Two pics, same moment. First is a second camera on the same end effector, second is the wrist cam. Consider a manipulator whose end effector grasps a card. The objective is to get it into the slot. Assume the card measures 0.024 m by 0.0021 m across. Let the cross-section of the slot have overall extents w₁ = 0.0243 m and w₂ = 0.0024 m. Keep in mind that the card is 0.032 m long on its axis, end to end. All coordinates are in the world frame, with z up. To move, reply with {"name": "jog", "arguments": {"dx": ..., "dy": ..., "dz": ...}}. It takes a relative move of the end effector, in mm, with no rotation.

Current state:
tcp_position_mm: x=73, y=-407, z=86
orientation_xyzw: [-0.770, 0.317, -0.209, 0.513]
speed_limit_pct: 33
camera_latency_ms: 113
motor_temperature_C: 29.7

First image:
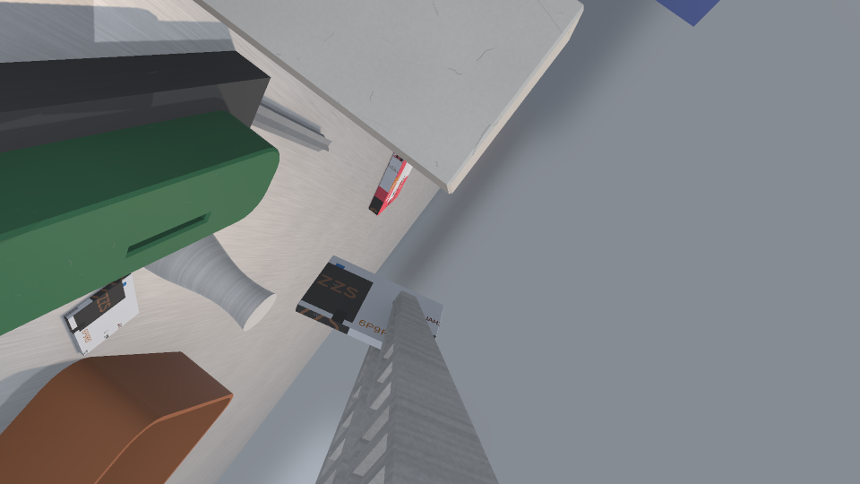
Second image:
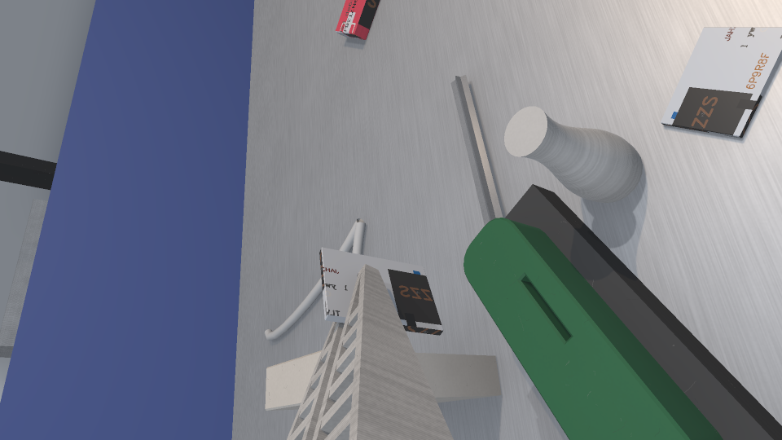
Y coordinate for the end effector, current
-407 mm
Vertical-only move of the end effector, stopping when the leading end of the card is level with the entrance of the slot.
{"name": "jog", "arguments": {"dx": 0, "dy": 0, "dz": -35}}
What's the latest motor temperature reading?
29.7 C
